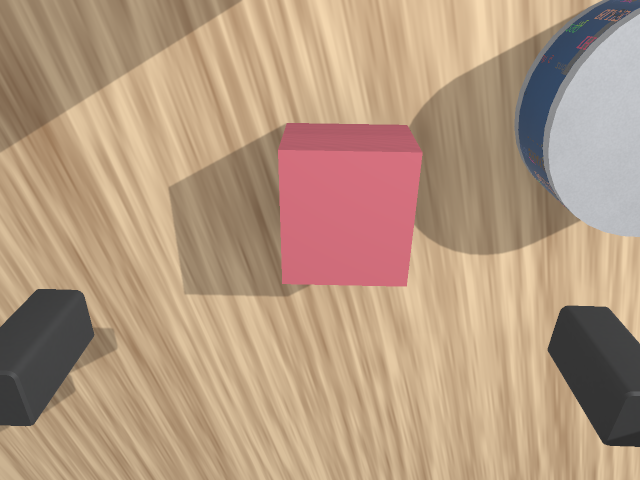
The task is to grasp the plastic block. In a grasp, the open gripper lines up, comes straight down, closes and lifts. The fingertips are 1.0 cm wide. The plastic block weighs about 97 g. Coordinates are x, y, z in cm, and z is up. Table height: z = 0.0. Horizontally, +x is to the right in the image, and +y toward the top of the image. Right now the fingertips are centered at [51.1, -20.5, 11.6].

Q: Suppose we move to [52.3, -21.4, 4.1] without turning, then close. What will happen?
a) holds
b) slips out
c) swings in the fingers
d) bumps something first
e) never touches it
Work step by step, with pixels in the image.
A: Open fingertips: [219, 208] and [494, 217]
Their height above the table: 4.1 cm
Way in: clear.
Between the pads: nothing. They close 0.3 cm short of it.
Answer: e

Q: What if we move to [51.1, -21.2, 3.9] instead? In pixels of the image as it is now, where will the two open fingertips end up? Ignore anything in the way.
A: [188, 199] and [461, 207]
